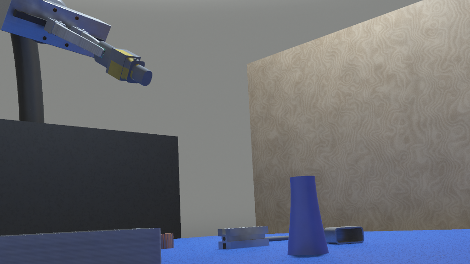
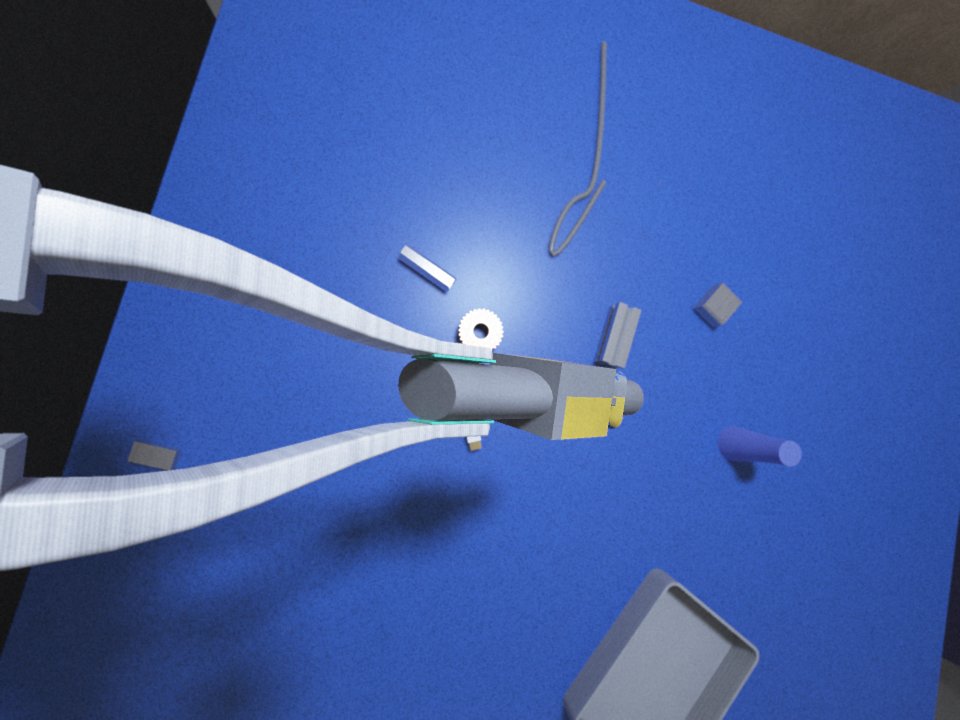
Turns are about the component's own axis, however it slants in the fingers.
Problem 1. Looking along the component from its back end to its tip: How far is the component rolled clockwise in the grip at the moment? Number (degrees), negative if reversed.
8
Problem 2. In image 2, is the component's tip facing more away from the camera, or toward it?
away
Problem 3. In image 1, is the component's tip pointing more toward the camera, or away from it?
toward
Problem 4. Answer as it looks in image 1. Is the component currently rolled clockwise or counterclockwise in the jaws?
counterclockwise
